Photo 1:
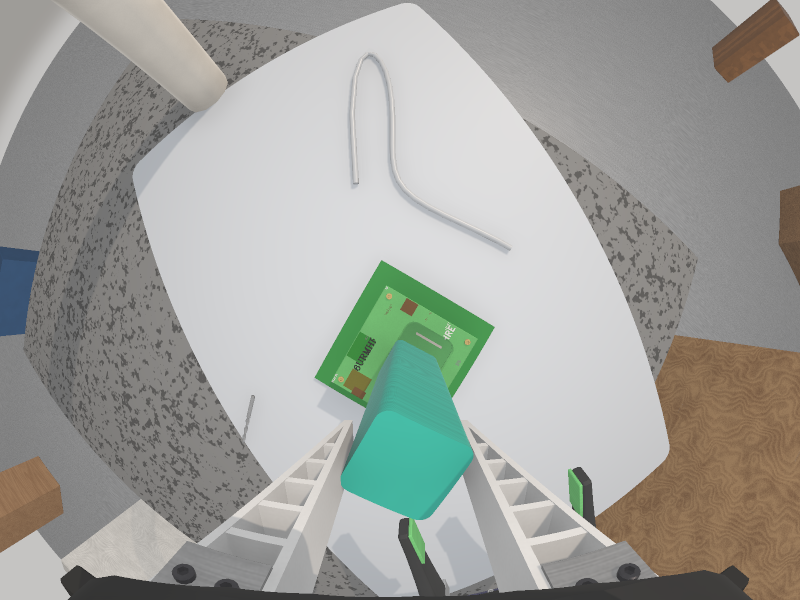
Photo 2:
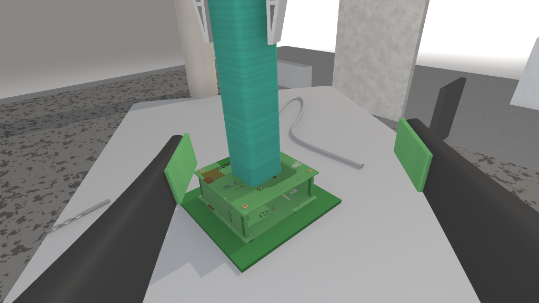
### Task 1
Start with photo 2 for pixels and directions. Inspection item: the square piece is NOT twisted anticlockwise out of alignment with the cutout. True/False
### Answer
False

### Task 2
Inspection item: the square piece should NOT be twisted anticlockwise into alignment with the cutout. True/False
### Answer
True

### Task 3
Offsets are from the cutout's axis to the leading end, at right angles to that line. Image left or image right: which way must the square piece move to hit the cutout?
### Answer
Image right

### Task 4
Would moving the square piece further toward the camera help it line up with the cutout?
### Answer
No

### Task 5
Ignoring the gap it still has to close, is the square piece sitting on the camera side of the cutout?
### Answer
Yes

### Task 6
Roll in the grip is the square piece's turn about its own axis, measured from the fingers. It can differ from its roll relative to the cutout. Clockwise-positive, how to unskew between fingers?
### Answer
-28.2°

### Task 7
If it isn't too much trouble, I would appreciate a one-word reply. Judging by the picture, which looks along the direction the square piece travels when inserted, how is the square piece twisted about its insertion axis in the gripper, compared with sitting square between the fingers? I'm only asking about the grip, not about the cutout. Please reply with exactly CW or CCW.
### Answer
CW
